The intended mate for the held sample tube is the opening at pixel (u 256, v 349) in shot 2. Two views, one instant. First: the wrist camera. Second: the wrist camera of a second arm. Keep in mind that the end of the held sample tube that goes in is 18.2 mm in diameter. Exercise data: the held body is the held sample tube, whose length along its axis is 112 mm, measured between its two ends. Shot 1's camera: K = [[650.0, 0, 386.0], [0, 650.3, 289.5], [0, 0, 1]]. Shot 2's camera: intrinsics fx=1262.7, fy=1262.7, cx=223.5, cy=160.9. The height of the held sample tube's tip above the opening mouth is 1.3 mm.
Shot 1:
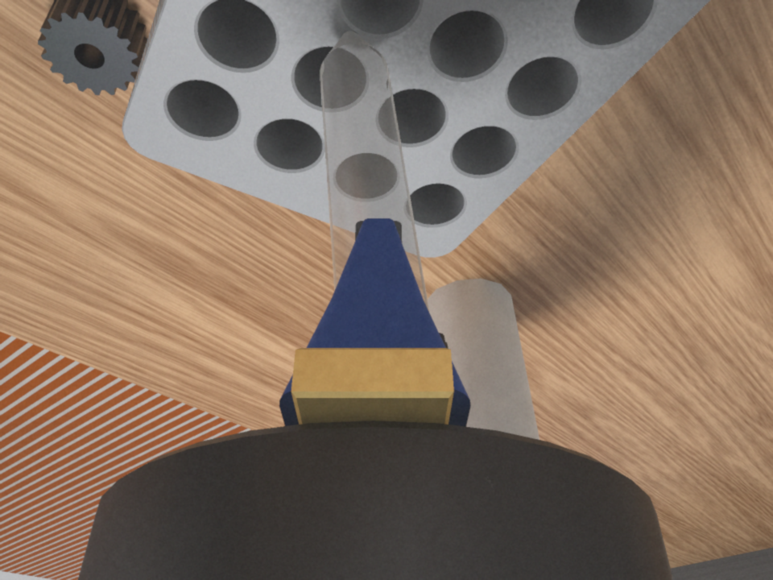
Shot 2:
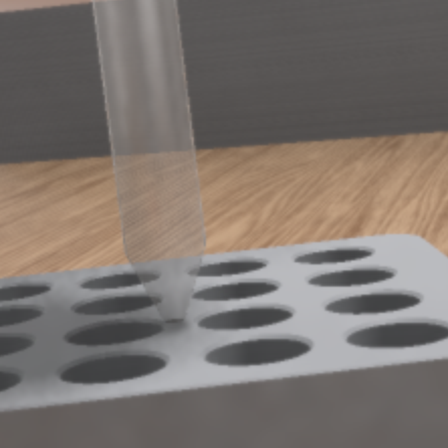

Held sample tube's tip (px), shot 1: (350, 38)
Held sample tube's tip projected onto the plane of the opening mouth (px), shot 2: (175, 326)
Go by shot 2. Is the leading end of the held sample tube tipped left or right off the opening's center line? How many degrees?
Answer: Right, 1.0°
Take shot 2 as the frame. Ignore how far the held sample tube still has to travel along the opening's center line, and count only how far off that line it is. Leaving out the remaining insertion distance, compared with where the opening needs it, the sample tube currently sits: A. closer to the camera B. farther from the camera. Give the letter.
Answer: B
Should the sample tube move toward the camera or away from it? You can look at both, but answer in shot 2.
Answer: toward
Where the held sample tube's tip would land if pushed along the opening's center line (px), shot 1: (350, 35)
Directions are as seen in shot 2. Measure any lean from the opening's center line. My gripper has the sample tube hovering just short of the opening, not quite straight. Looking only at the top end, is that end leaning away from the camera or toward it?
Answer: Away from the camera.
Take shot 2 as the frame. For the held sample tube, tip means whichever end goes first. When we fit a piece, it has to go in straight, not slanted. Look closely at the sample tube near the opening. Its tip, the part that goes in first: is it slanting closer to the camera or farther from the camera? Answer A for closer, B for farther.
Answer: A
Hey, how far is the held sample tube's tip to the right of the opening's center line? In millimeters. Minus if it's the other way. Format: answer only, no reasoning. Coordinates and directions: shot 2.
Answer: -16.6
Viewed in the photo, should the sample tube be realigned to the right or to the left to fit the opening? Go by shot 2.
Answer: Right
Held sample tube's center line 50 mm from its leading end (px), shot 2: (146, 96)
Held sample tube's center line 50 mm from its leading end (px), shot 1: (364, 162)
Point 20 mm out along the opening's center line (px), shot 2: (246, 251)
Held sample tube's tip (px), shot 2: (174, 320)
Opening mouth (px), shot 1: (237, 36)
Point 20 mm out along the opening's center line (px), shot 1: (230, 80)
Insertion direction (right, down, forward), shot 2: [0.10, 0.99, 0.11]
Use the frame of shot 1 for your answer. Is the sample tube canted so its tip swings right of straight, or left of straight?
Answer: Left
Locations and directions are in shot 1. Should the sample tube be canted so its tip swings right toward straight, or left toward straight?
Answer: Right
